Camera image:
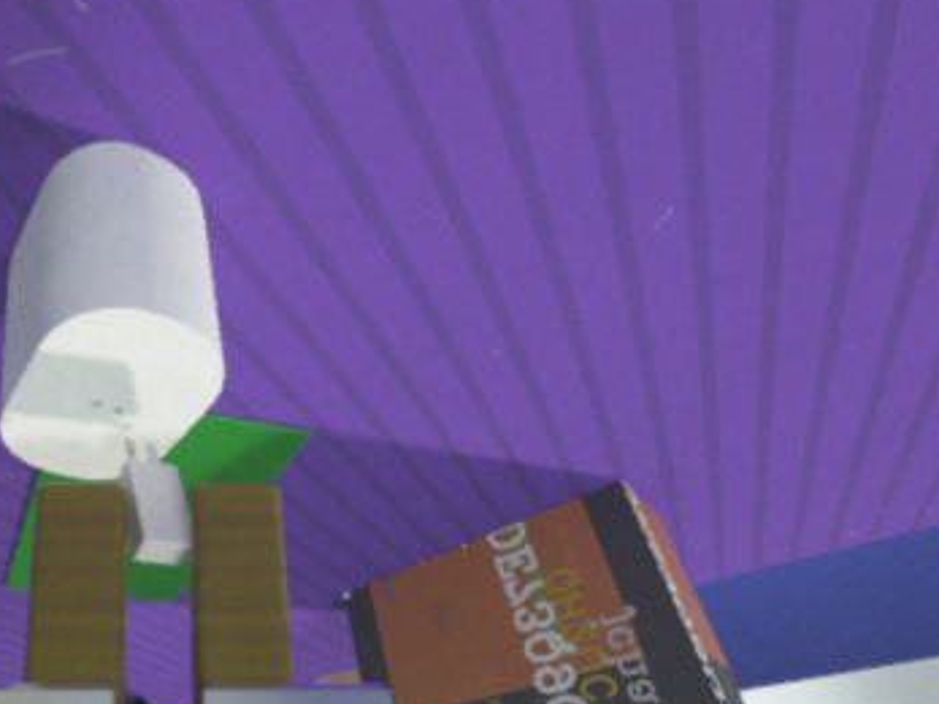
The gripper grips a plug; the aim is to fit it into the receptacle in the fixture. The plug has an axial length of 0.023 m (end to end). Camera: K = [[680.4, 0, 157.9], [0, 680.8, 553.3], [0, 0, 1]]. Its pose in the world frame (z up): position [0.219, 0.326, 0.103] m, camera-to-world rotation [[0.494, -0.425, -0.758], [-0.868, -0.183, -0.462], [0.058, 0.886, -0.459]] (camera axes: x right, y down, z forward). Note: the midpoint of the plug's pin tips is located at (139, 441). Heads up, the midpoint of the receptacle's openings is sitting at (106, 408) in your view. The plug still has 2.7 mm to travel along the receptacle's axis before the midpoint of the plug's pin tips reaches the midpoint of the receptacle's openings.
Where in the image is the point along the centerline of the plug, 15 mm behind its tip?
(156, 512)
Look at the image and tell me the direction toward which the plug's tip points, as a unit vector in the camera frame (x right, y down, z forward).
[-0.18, -0.78, 0.60]
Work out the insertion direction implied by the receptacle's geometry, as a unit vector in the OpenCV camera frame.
[-0.06, -0.89, 0.46]
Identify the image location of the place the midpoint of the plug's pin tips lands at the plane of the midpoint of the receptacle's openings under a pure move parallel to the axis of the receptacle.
(138, 428)
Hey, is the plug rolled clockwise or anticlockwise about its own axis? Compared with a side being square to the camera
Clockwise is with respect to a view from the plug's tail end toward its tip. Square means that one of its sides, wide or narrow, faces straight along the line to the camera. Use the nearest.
clockwise
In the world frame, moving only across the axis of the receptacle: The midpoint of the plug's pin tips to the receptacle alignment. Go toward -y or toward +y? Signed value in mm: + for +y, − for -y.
7
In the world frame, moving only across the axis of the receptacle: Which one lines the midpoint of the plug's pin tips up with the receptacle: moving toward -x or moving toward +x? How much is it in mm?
2 mm +x
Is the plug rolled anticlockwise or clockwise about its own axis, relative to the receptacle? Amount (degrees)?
Hard to tell from this view: probably between 8° clockwise and 22° anticlockwise. I'd look again from closer, or from another side.
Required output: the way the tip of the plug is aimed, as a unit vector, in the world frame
[-0.21, 0.02, -0.98]
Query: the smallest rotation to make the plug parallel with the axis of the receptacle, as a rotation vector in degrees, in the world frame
[-1, -12, 0]
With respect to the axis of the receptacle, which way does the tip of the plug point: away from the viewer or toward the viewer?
away
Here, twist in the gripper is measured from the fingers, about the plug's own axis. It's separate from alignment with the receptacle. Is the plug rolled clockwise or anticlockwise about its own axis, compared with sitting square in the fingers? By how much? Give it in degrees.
Unclear from this view: somewhere between 47° clockwise and 16° clockwise. A closer look or another angle would help.
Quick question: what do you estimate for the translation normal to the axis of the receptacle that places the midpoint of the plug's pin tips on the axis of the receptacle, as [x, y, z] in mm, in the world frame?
[2.2, 6.7, 0.0]
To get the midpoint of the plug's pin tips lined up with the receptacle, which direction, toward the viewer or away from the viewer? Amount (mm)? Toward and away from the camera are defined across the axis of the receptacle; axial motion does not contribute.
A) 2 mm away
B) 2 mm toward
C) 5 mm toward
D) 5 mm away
C
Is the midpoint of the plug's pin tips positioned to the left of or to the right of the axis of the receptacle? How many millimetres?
5 mm right
